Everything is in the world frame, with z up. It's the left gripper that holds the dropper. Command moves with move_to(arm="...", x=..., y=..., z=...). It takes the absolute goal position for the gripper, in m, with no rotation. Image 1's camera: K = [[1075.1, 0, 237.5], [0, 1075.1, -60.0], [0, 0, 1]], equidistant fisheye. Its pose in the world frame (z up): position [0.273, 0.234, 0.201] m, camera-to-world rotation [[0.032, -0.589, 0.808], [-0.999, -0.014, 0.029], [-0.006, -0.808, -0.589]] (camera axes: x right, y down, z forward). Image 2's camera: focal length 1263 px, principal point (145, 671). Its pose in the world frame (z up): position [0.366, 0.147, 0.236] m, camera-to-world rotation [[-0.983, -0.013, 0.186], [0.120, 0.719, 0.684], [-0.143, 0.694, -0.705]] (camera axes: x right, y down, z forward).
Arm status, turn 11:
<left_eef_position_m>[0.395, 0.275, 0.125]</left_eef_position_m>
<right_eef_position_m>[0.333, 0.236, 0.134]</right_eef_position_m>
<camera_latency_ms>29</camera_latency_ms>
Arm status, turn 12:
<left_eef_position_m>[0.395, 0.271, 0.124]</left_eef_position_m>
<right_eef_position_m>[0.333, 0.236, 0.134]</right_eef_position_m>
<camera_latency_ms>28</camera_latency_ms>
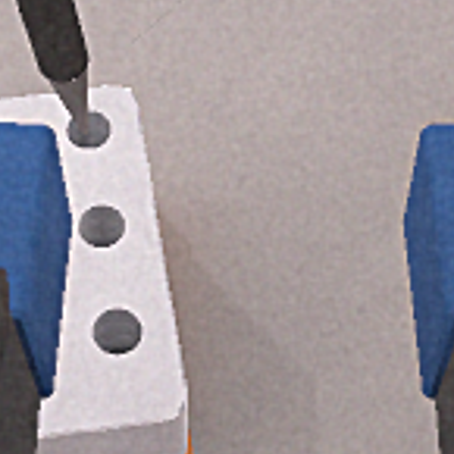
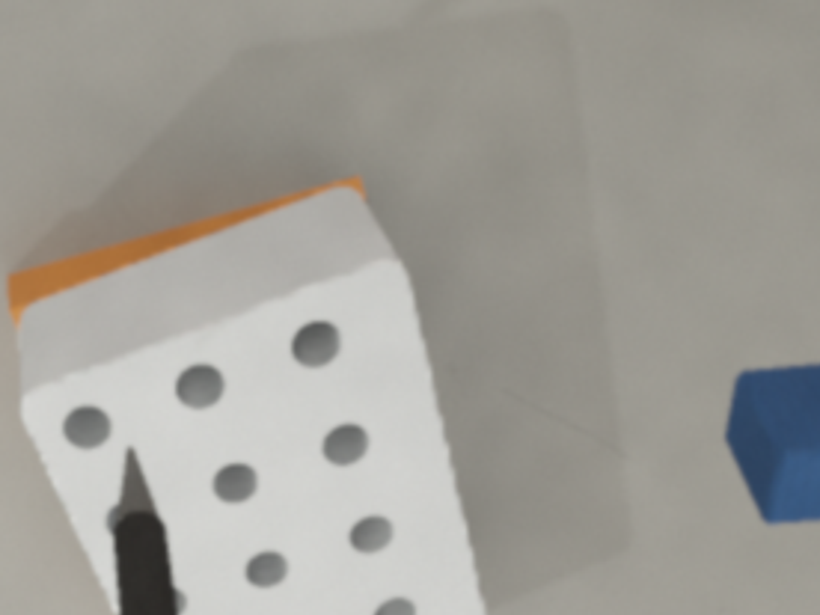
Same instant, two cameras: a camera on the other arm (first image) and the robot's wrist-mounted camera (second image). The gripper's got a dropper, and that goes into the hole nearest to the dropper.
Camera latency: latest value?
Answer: 28 ms
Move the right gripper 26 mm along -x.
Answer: move_to(arm="right", x=0.307, y=0.236, z=0.134)
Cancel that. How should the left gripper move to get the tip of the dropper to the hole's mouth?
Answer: move_to(arm="left", x=0.405, y=0.273, z=0.114)
